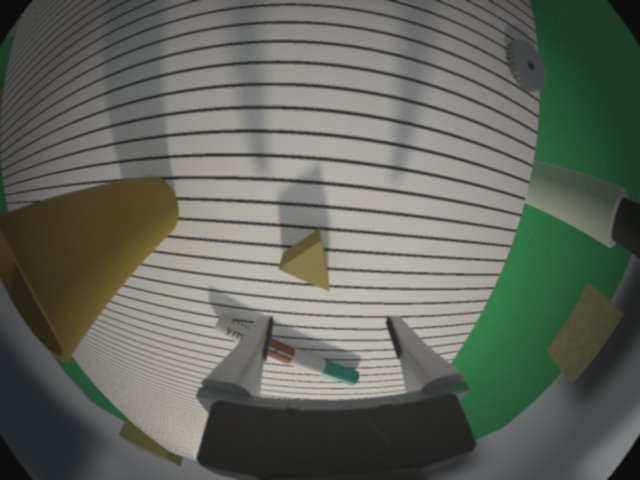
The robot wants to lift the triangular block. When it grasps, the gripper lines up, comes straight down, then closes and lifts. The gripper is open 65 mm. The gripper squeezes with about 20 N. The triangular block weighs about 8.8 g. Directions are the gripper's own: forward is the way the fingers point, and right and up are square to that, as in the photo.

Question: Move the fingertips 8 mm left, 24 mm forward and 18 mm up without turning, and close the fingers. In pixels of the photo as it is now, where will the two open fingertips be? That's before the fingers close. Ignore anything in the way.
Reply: (263, 270) and (368, 272)

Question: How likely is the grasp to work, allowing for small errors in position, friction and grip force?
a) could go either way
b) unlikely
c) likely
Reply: c

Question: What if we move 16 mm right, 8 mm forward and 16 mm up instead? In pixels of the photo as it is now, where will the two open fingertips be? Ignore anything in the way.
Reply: (302, 290) and (413, 288)

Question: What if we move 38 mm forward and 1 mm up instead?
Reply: (281, 281) and (373, 282)
